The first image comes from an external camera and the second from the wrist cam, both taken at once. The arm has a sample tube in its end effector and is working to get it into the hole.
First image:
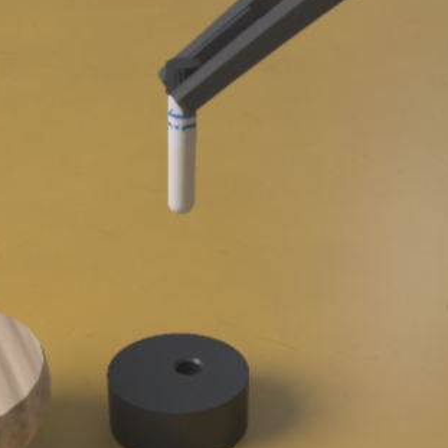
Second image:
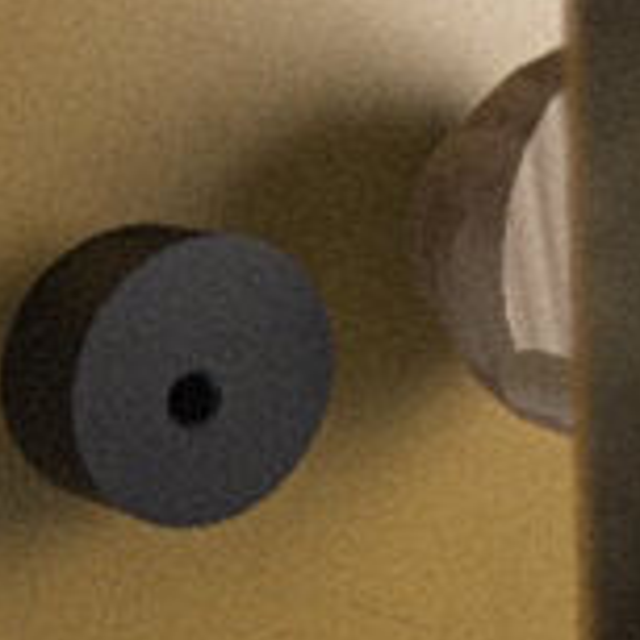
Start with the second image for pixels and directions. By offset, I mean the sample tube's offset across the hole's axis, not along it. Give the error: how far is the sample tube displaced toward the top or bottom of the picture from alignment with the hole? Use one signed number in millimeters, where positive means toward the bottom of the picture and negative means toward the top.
-15 mm
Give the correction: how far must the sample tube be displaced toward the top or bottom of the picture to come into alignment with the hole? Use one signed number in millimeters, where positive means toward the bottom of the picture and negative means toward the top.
+15 mm
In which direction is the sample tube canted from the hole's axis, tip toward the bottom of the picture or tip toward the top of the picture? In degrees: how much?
Up, 2 degrees
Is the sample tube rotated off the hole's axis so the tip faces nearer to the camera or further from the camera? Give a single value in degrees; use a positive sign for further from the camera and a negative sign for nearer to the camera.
1
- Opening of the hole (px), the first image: [188, 366]
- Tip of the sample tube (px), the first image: [181, 213]
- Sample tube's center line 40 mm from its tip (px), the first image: [182, 84]
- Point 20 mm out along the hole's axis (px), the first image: [188, 317]
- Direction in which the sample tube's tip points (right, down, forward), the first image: [0.02, 0.83, 0.56]
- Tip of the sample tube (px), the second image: [510, 372]
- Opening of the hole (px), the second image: [194, 400]
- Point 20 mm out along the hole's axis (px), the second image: [271, 422]
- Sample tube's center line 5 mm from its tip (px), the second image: [537, 379]
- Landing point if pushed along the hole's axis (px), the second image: [211, 307]
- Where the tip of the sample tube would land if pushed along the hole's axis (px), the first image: [183, 391]
